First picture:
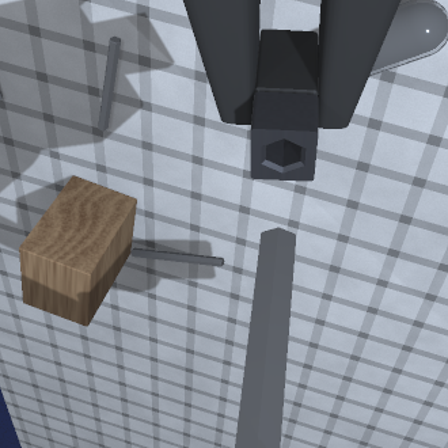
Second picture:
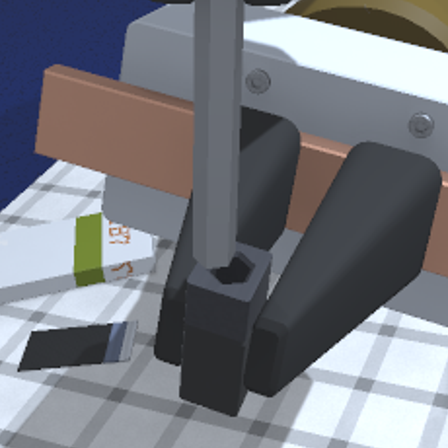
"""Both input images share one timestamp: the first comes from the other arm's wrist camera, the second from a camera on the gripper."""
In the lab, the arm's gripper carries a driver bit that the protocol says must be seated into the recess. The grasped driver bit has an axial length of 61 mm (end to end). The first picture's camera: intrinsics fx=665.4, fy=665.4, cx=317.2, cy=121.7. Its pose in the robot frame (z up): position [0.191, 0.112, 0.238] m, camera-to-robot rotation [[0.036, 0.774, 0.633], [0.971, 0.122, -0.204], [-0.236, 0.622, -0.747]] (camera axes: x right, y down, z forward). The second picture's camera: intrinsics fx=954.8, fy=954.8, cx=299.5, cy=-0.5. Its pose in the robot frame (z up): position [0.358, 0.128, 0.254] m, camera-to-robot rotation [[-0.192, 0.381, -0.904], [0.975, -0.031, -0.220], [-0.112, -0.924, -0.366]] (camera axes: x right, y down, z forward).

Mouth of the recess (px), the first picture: [283, 156]
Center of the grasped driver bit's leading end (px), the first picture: [278, 237]
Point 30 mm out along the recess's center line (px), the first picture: [274, 357]
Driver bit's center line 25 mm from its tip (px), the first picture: [260, 421]
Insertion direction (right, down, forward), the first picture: [0.00, -0.69, 0.73]
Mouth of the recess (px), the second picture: [230, 267]
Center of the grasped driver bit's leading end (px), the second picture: [214, 256]
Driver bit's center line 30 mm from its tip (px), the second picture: [218, 59]
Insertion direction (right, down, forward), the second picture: [-0.11, 0.88, 0.47]
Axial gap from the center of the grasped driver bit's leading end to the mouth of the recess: 8.5 mm
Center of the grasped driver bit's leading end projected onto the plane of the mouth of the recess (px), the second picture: [209, 304]
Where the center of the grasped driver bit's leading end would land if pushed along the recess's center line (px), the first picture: [280, 190]
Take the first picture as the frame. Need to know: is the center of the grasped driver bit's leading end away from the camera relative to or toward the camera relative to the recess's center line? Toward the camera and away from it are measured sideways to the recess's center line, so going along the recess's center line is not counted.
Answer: Away
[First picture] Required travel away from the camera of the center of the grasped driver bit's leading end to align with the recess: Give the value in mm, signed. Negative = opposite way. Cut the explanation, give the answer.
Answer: -7.4
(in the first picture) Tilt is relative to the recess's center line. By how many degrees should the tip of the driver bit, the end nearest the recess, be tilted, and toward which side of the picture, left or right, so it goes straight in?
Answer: 2° to the left
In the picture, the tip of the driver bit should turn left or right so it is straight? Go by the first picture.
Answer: left
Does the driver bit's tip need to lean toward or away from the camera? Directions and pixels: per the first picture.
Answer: It needs to lean away from the camera.
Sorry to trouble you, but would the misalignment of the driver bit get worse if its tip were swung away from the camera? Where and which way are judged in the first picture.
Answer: No
